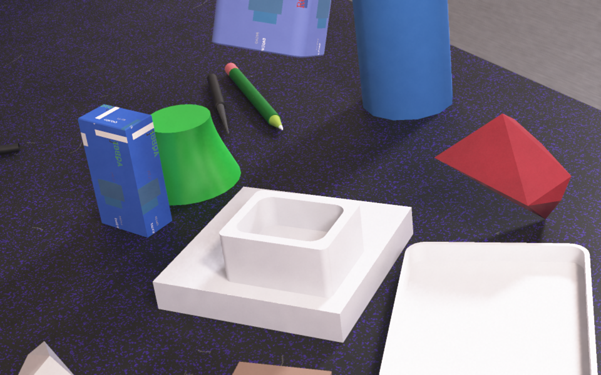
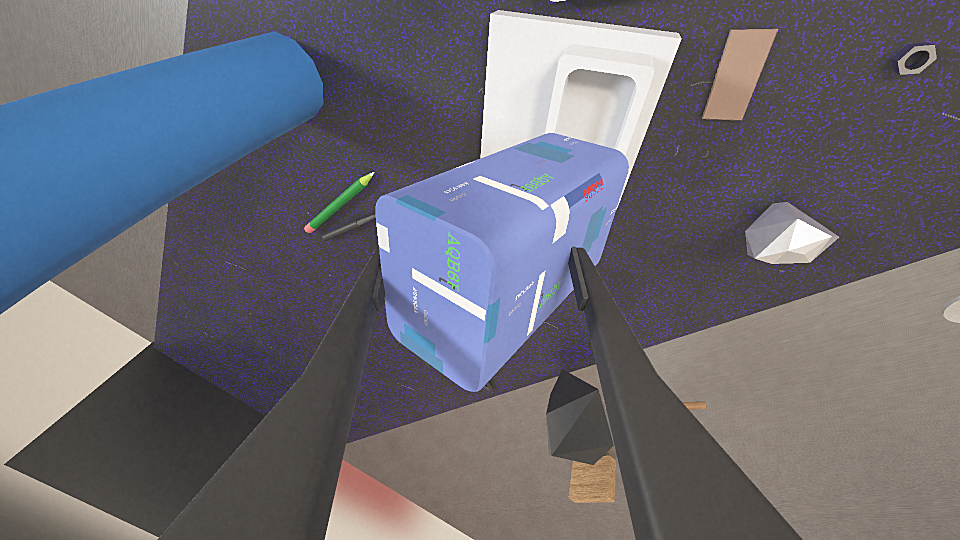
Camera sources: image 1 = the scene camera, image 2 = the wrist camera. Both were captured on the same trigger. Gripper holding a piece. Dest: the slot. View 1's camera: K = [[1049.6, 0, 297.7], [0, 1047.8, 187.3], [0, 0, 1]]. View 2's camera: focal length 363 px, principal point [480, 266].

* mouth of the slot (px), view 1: [290, 218]
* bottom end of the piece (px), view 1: [268, 49]
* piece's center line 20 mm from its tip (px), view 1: [273, 7]
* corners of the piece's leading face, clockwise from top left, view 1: [209, 42], [239, 41], [325, 55], [300, 57]
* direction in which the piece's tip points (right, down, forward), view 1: [-0.13, 0.97, 0.21]
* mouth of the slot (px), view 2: [591, 120]
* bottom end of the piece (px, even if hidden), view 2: [569, 202]
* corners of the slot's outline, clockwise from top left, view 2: [568, 66], [640, 77], [611, 166], [550, 154]
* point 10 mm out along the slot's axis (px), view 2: [589, 126]
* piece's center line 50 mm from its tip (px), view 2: [495, 255]
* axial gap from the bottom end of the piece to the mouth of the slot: 95.5 mm
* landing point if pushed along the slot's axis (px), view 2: [590, 119]
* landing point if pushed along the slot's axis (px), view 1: [290, 218]
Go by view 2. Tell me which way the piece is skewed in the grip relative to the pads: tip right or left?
right
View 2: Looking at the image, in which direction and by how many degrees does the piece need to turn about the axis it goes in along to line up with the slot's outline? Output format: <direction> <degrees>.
clockwise 3
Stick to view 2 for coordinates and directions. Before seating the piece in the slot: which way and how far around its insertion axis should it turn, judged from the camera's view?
clockwise 3°
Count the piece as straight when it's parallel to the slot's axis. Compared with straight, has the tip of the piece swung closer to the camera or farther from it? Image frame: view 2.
farther
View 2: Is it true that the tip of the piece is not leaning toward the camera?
Yes
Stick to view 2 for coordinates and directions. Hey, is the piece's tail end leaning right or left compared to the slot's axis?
left
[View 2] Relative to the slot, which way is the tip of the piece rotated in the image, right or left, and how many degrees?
Right, 20 degrees
